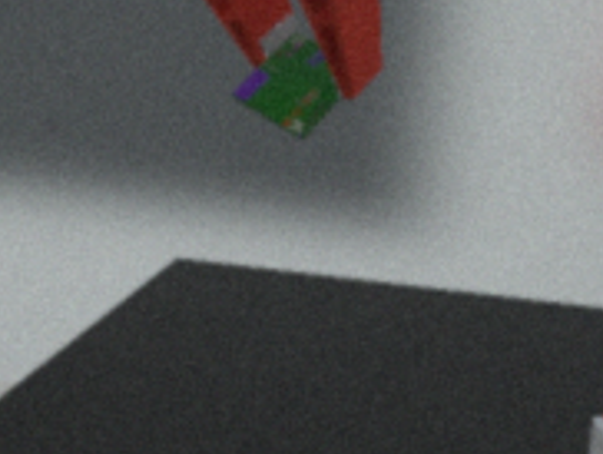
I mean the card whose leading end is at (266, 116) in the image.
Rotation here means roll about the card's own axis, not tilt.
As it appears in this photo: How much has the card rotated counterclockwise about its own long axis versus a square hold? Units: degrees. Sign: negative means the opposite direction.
-31.2
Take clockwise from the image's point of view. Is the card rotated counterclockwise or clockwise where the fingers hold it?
clockwise
